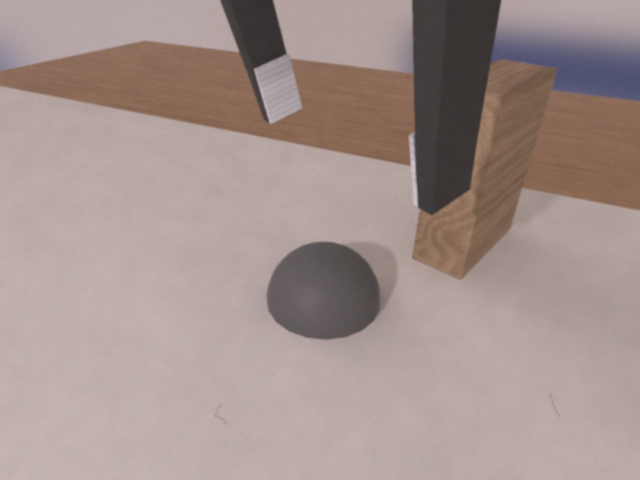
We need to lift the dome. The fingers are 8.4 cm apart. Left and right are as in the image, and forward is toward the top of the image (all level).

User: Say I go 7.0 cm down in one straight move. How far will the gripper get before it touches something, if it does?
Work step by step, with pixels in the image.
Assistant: Path of the gripper's tip: (347, 147) to (339, 295)
Height above the table: 6.6 cm to -0.4 cm
After 6.6 cm, a finger hits the table at (394, 361).
Answer: About 6.6 cm
